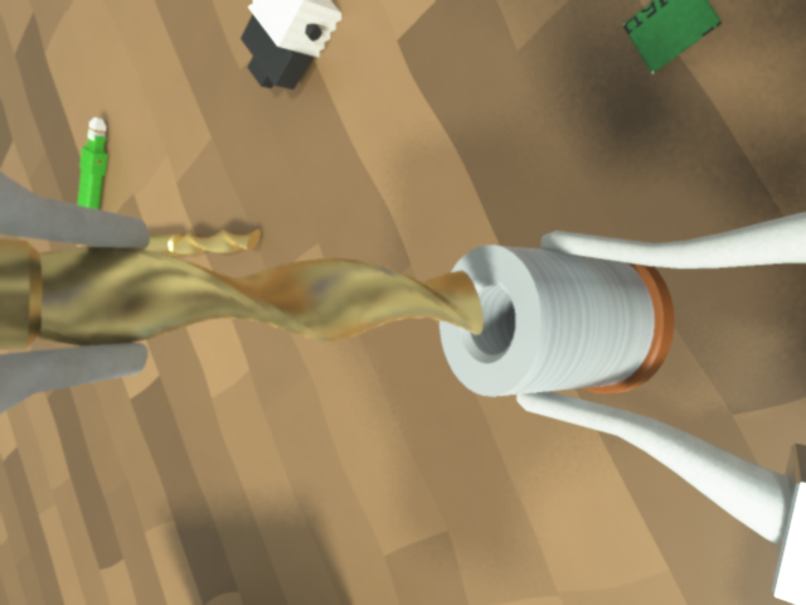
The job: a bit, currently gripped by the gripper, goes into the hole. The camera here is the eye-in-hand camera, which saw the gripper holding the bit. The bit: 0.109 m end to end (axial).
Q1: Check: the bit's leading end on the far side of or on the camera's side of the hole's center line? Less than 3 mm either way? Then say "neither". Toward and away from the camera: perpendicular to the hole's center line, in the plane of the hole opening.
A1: neither
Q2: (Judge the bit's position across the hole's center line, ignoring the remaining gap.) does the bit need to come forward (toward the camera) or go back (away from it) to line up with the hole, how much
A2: back, 2.4 mm
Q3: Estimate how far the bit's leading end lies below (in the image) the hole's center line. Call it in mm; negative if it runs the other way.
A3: -3.0
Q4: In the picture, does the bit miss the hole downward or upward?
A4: It misses upward in the picture.
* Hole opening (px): (485,320)
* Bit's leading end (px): (468,301)
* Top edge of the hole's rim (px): (485,285)
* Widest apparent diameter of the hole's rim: 70 px
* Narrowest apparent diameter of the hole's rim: 47 px
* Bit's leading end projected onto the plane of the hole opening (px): (495,302)
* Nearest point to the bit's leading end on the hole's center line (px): (459,320)
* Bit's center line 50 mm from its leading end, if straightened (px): (138,296)
